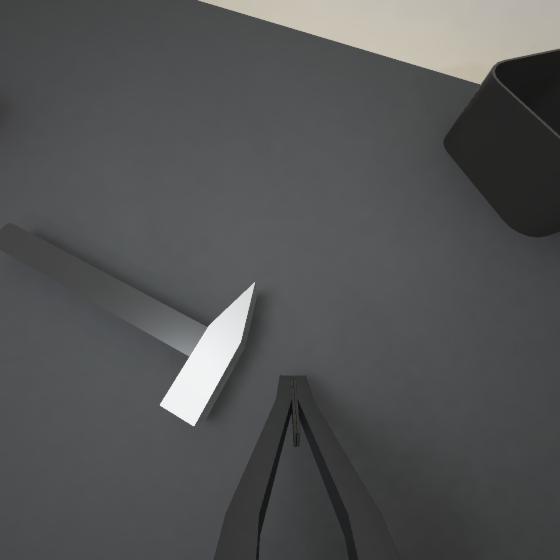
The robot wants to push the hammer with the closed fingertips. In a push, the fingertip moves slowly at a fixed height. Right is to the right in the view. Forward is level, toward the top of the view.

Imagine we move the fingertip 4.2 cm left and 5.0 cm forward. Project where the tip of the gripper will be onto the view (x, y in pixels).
[234, 308]

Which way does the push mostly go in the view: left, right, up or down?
up

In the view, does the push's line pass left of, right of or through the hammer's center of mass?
Right of it

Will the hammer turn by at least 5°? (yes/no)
yes
